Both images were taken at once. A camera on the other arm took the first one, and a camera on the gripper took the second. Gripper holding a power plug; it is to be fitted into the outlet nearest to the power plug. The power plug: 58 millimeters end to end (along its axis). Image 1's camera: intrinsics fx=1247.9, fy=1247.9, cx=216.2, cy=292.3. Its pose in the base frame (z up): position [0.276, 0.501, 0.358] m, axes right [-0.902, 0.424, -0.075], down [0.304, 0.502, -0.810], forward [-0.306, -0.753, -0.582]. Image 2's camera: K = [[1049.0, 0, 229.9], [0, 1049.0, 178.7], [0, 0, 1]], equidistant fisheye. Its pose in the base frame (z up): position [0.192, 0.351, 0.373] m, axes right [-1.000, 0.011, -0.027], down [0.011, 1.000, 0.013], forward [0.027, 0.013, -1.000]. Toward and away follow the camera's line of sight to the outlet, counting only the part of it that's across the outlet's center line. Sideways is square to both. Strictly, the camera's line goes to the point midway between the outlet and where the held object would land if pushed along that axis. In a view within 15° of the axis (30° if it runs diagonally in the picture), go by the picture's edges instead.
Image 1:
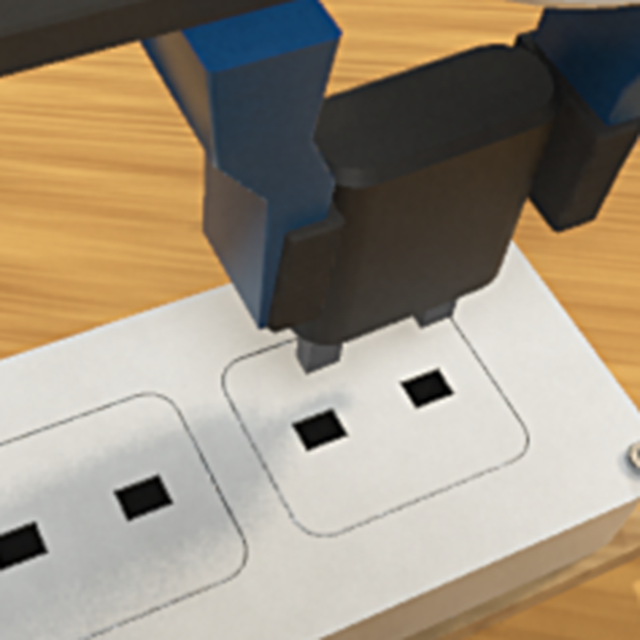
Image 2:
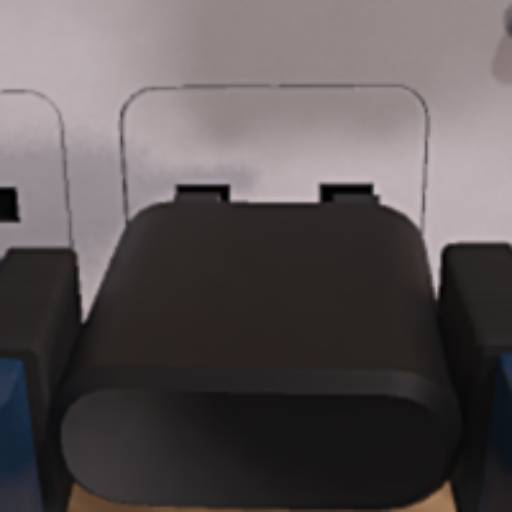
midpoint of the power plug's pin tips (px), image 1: (374, 337)
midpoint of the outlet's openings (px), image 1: (374, 408)
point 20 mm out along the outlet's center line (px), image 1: (396, 347)
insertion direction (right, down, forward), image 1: [-0.08, 0.58, 0.81]
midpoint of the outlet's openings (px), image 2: (274, 202)
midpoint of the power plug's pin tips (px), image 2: (277, 205)
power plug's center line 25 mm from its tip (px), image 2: (269, 287)
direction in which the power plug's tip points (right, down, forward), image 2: [0.08, -0.36, 0.93]
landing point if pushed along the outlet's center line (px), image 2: (275, 168)
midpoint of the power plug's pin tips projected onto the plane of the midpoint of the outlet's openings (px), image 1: (359, 383)
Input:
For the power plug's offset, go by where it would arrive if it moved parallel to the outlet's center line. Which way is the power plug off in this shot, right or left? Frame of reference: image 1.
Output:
It's off to the left.
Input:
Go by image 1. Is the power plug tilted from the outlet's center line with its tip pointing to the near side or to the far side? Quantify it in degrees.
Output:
2° to the far side
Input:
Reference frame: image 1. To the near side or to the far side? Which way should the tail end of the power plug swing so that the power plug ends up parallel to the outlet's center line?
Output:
far side
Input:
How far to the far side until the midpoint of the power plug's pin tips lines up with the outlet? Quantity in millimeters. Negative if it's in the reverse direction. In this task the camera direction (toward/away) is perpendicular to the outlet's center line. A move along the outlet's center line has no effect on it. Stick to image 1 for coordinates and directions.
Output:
-4
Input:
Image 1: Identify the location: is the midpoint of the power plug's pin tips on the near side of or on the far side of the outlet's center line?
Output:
far side
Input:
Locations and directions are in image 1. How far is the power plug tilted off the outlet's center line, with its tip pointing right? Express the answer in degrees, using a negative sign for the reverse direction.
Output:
2
